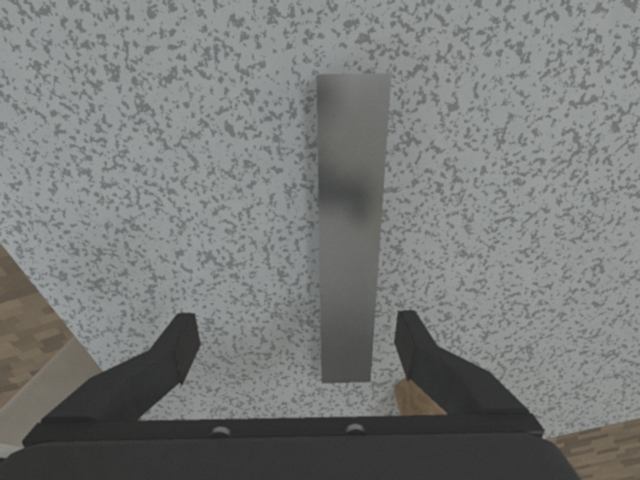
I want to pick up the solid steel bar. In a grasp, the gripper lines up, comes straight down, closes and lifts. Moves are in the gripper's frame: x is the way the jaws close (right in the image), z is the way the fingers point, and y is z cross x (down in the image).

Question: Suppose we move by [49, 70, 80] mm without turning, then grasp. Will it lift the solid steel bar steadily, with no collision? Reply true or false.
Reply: false

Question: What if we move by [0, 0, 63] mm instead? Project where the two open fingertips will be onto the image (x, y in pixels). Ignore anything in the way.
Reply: [232, 259] and [370, 258]

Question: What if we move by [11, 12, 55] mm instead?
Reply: [250, 283] and [390, 282]
